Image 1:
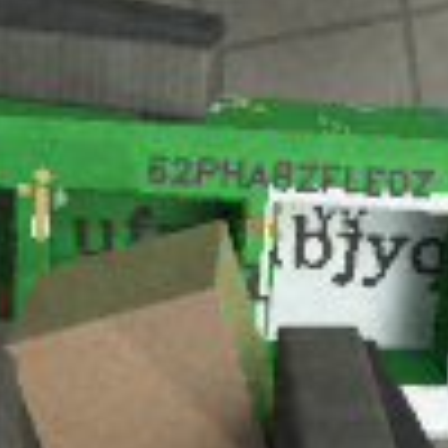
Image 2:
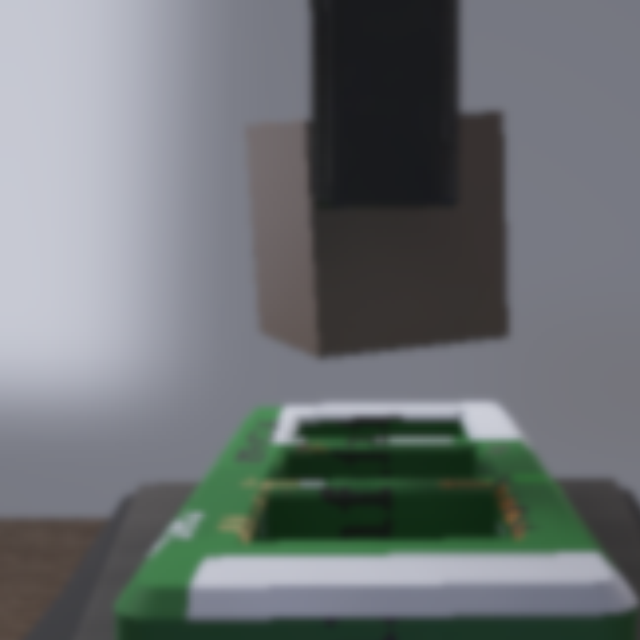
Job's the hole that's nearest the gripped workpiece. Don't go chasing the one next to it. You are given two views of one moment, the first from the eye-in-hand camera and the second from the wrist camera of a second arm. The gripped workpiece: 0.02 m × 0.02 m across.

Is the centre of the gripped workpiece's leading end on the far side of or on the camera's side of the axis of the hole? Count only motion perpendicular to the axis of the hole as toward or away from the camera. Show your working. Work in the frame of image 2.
Image 2: leading end at [378, 335], hole at [380, 460]
Image 1: leading end at [160, 332], hole at [141, 287]
Let g be the gap along the axis, d the offset away from image 2's camera, and s the offset to the right in image 2
s ≈ 0.0 mm
In image 2 it looks 12.9 mm out along the axis: 0.99 g + 0.17 d = 12.9
In image 1 it looks 2.1 mm across the axis (right is positive): 1.0 d - 0.02 s = 2.1
Solving: g = 12.7 mm, d = 2.1 mm
Answer: Far side

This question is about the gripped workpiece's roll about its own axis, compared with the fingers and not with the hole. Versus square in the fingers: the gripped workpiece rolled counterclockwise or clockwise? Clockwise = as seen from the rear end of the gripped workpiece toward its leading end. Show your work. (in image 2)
Across its leading end, its midline runs from [286, 345] to [466, 326]
Square in the fingers, that would run from [282, 340] to [475, 330]
So it's rolled about 18° counterclockwise
Answer: Counterclockwise

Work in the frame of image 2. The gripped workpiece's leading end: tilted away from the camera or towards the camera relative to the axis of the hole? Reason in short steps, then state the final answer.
If it were straight, the gripped workpiece would be seen about 86° from end-on
It's seen about 81° from end-on
Its rear end leans 86 - 81 = 5° towards the camera, so its leading end points away from the camera
Answer: Away

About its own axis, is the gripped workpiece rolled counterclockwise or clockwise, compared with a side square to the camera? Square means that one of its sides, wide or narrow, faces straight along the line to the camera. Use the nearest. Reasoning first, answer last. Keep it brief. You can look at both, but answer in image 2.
Across its leading end, its midline runs from [286, 345] to [466, 326]
Square to the camera, that would run from [282, 340] to [475, 330]
So it's rolled about 21° counterclockwise
Answer: Counterclockwise

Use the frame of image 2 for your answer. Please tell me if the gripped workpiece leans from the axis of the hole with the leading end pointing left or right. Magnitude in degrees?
2° right

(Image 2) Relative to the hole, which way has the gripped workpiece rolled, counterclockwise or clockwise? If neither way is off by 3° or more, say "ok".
Counterclockwise
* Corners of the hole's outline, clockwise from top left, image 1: [50, 192], [242, 203], [228, 378], [44, 368]
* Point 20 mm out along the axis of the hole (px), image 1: [138, 359]
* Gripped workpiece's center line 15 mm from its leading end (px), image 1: [148, 387]
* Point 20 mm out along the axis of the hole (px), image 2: [378, 265]
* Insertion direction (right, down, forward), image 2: [0.02, 0.99, 0.17]
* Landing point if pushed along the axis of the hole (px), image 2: [380, 456]
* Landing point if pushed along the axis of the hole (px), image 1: [160, 288]

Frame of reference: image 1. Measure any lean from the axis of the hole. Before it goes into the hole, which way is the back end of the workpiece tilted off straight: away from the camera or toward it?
The back end is tilted 2° toward the camera.
